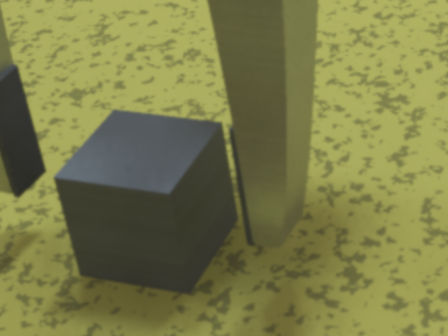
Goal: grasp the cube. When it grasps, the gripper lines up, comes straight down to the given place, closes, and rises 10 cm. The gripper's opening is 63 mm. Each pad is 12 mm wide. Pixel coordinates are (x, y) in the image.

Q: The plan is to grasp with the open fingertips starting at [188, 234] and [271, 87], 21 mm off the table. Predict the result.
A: It slips out as the fingers close.
